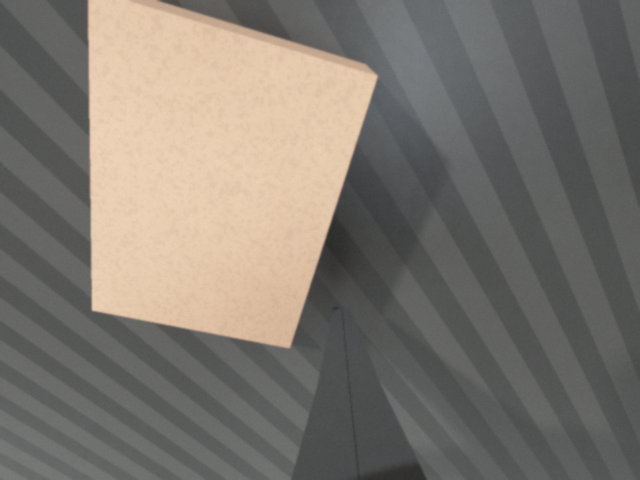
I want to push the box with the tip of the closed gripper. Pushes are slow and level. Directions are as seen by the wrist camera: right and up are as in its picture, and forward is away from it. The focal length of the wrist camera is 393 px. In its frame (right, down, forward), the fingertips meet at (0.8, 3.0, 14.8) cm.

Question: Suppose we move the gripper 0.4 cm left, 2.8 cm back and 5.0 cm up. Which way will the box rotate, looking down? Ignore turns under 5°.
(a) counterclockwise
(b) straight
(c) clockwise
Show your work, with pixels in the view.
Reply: The push goes from (340, 319) to (333, 174).
In the view, it goes mostly up.
The center of mass is at (222, 193).
The push's line passes right of the center of mass.
Pushing up, right of the center of mass, turns it counterclockwise.
Answer: a
